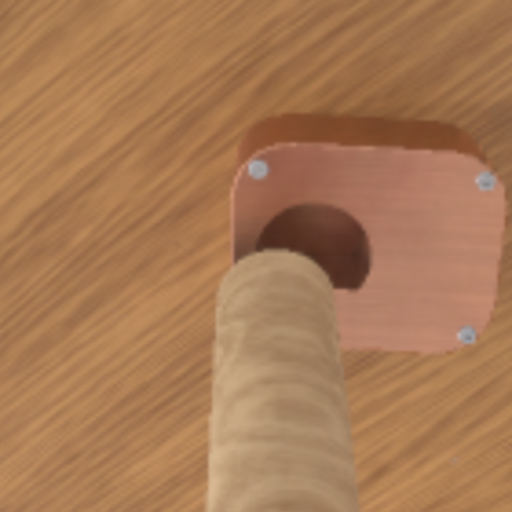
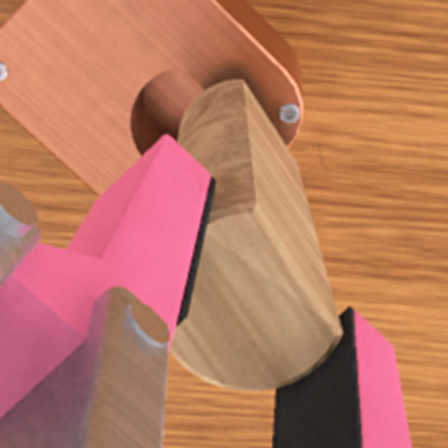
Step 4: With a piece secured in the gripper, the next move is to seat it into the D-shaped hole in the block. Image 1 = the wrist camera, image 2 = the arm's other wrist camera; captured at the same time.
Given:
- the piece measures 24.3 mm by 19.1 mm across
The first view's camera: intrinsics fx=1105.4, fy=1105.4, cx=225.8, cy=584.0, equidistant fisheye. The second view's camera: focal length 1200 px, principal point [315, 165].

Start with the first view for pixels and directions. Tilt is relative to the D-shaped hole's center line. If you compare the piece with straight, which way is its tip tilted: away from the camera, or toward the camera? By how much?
Toward the camera, 6 degrees

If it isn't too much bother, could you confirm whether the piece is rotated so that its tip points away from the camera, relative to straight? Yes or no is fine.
No

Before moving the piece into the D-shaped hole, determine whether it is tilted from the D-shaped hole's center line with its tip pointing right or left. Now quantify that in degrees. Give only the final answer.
1° left

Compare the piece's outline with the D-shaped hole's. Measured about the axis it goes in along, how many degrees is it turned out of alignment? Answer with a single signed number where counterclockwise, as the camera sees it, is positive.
-12 degrees

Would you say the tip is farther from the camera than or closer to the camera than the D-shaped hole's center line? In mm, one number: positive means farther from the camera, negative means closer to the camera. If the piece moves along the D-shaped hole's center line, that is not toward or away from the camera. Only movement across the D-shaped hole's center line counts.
6.3

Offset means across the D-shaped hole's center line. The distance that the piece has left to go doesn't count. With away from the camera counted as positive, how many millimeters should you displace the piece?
-6.3 mm

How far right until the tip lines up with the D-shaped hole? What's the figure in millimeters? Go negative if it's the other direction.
8.2

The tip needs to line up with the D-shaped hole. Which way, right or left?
Right
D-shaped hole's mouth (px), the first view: [313, 257]
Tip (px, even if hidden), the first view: [275, 299]
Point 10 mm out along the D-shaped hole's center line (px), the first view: [314, 274]
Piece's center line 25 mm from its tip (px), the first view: [278, 364]
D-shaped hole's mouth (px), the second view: [191, 125]
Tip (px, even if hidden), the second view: [240, 139]
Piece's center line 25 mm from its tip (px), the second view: [242, 169]
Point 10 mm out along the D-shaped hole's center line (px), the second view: [187, 139]
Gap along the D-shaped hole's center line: 7.7 mm
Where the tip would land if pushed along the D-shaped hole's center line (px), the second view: [242, 128]
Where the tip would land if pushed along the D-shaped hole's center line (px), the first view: [275, 286]
